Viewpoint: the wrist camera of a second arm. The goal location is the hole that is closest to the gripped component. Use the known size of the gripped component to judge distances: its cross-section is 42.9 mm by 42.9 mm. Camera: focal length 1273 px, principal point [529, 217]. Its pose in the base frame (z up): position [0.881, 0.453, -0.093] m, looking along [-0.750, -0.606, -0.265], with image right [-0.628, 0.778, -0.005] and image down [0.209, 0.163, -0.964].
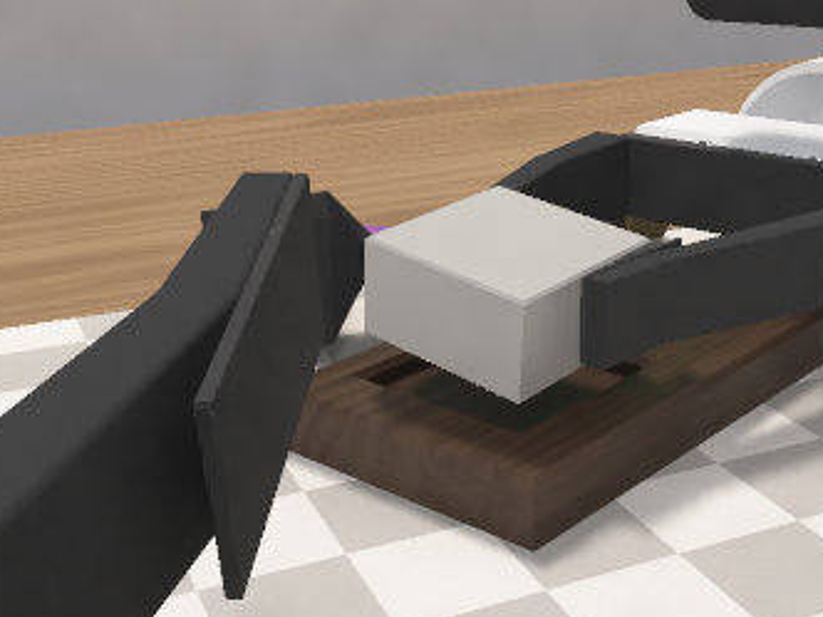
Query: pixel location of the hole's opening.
[505, 367]
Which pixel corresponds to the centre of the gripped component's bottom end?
[505, 333]
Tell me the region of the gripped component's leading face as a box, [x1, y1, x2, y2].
[368, 274, 638, 404]
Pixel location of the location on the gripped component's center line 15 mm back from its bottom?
[508, 270]
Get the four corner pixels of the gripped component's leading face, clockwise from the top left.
[368, 333], [494, 274], [638, 332], [518, 404]
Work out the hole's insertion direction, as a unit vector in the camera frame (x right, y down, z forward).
[0.00, 0.96, 0.27]
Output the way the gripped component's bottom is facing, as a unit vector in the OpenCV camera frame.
[-0.05, 0.92, 0.39]
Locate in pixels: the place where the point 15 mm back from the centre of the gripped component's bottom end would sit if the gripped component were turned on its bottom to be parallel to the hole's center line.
[504, 266]
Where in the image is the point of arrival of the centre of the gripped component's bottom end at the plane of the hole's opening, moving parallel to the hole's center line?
[505, 376]
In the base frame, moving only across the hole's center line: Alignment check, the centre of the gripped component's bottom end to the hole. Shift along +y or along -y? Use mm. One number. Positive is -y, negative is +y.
3.4
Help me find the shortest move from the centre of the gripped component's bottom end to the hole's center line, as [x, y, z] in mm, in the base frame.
[-3.9, -3.4, 0.0]
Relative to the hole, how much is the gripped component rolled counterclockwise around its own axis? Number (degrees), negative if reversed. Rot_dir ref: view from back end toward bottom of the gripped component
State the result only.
0
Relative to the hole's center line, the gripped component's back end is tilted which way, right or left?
Right
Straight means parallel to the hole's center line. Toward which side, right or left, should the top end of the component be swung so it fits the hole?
left
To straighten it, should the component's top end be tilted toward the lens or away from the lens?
Away from the lens, 8 degrees.
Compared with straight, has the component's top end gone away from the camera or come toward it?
Toward
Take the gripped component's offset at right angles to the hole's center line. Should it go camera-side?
No.
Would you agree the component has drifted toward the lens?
Yes
